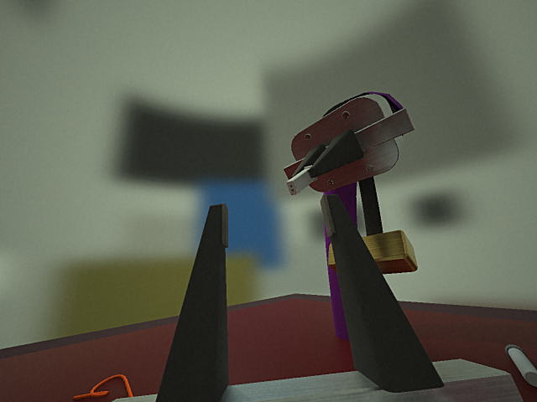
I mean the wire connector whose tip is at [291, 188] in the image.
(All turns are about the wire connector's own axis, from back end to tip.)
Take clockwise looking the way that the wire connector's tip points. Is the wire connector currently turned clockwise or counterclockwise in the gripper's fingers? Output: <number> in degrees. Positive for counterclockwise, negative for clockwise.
10
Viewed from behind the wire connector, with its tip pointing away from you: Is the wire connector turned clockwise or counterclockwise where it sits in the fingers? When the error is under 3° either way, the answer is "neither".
counterclockwise
